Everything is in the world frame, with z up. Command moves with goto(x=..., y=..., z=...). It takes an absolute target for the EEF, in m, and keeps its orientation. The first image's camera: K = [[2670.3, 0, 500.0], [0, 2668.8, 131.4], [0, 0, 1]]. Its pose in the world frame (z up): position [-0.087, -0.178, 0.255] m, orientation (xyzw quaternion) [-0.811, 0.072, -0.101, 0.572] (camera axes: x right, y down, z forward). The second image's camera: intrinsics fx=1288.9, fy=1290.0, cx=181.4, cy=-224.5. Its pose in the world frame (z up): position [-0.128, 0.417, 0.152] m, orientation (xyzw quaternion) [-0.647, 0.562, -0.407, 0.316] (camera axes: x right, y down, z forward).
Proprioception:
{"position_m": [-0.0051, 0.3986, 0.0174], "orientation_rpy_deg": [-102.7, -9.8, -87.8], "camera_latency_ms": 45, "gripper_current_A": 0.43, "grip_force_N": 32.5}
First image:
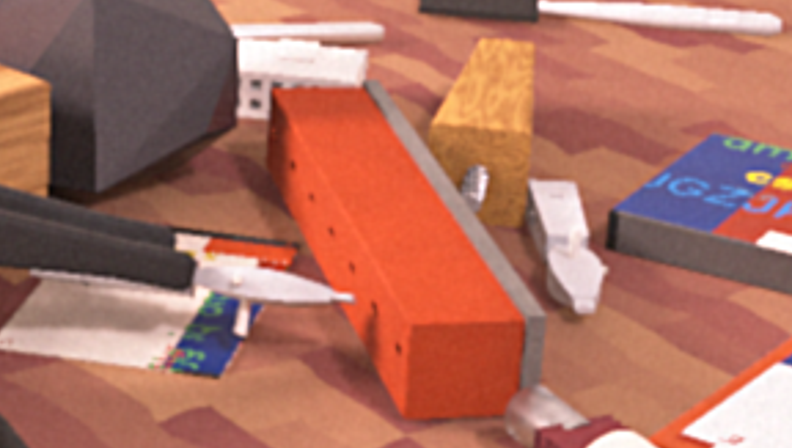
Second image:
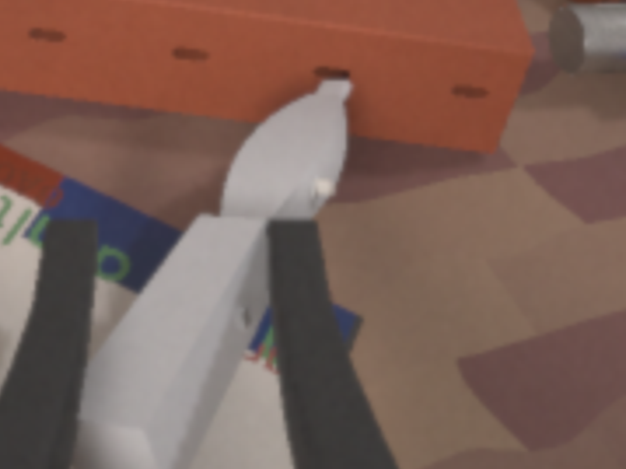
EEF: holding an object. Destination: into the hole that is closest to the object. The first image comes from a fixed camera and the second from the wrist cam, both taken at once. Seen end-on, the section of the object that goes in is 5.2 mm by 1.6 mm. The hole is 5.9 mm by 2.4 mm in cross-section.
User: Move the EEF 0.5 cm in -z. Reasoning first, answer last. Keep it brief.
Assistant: Now at [-0.0051, 0.3986, 0.0174]
Move by [0.0000, 0.0000, -0.0050]
x: -0.0051 + 0.0000 = -0.0051
y: 0.3986 + 0.0000 = 0.3986
z: 0.0174 - 0.0050 = 0.0124
Answer: goto(x=-0.0051, y=0.3986, z=0.0124)
